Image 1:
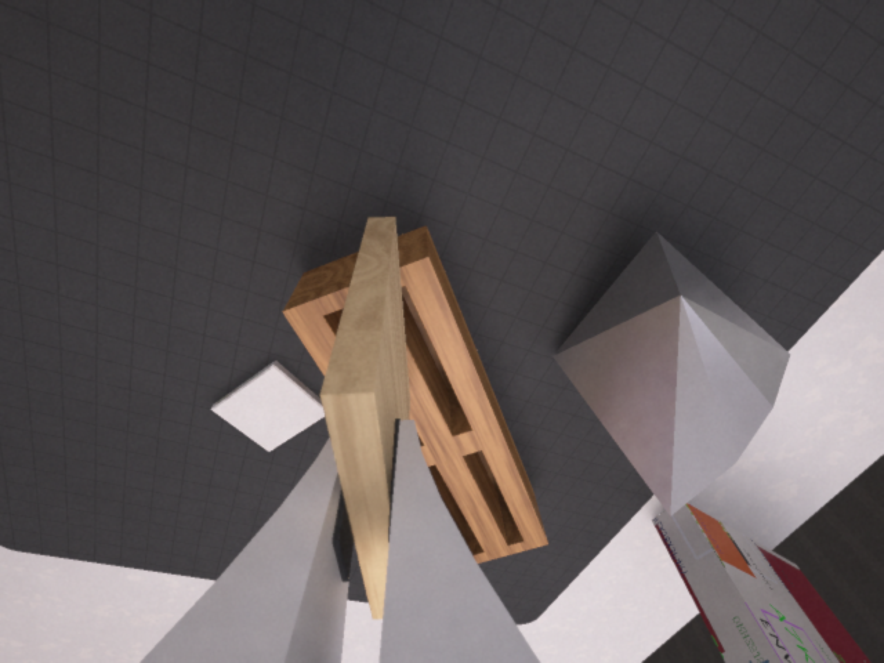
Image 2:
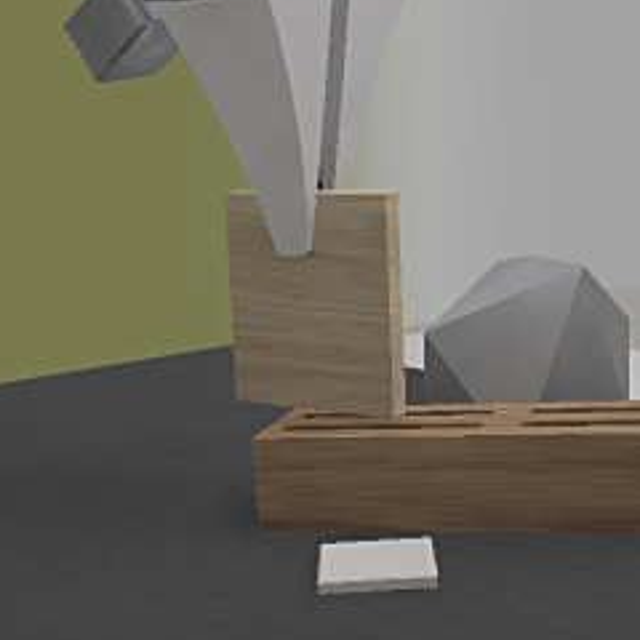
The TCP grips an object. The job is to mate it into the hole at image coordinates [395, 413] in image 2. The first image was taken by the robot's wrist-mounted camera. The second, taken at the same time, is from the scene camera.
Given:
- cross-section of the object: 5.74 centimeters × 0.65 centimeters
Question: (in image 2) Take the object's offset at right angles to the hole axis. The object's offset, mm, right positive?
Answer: -22 mm
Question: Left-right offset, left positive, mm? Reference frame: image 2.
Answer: 22 mm
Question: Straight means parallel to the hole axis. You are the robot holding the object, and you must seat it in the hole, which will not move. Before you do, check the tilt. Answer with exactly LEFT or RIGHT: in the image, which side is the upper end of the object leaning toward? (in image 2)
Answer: RIGHT
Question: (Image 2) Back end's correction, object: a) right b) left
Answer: b
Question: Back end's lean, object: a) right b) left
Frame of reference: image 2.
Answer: a
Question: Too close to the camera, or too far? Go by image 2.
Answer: Too far.
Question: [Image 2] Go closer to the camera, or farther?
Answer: Closer.
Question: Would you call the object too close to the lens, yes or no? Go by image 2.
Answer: No
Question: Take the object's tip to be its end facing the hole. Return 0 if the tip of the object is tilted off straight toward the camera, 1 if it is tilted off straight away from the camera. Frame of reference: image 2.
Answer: 1
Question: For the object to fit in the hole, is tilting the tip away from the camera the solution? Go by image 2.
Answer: No
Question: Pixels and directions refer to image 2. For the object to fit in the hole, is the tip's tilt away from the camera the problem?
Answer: Yes
